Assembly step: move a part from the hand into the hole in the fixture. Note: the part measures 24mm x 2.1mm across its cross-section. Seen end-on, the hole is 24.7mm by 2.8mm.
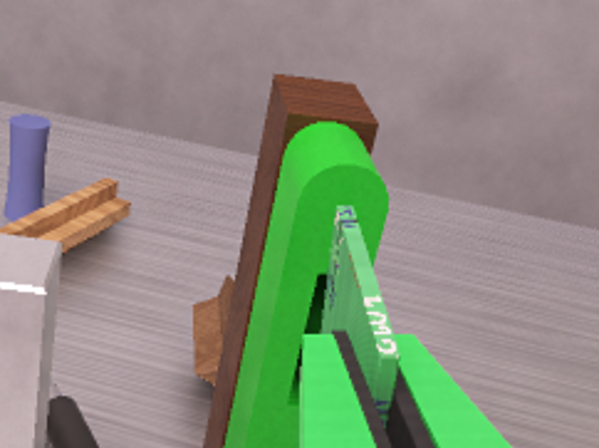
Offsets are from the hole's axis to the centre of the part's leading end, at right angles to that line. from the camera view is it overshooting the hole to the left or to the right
to the right

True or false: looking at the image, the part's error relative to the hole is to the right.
True

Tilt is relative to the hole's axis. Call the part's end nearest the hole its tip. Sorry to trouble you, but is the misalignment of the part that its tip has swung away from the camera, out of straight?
No

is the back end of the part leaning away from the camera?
yes

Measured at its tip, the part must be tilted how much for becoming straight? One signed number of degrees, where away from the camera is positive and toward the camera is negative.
+5°

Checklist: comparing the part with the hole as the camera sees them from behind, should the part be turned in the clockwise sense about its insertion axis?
Yes

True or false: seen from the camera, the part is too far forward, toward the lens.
True

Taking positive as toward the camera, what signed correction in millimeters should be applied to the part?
-15.8 mm

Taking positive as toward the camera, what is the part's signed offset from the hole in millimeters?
+15.8 mm
